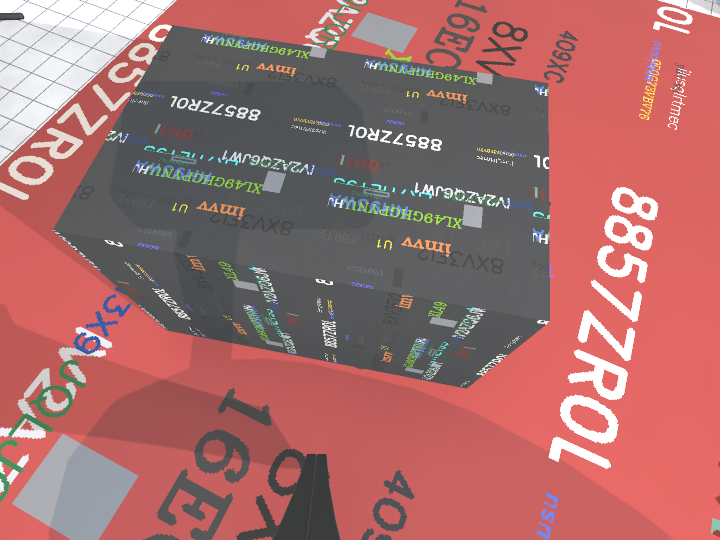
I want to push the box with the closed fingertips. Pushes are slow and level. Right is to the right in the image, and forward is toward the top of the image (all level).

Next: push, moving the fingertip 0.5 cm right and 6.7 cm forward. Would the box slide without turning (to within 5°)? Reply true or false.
true
